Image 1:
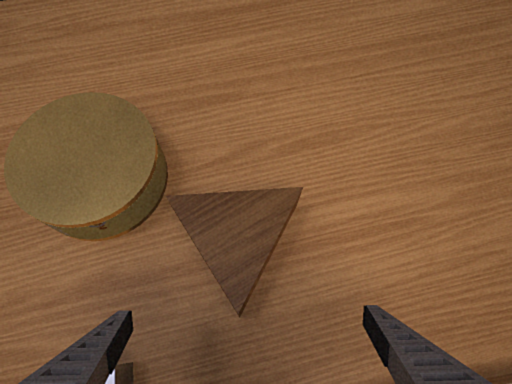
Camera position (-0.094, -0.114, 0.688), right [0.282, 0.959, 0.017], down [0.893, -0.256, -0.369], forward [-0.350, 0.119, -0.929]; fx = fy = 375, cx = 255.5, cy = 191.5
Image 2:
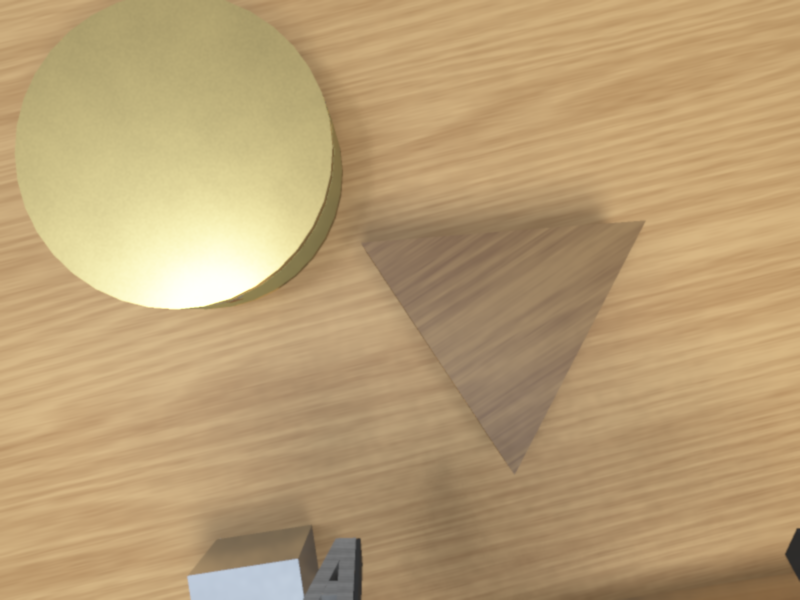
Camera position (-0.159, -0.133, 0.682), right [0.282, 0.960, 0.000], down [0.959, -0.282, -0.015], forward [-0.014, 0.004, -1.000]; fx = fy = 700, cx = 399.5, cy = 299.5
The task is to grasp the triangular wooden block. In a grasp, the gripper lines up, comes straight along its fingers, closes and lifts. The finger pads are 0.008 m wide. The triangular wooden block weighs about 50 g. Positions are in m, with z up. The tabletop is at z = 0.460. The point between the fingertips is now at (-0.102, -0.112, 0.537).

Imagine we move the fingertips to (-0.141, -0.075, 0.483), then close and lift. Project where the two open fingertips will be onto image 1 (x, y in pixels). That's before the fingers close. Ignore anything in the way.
(215, 234) and (370, 232)

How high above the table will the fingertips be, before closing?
0.023 m

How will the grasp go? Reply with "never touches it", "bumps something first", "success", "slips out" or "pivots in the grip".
bumps something first
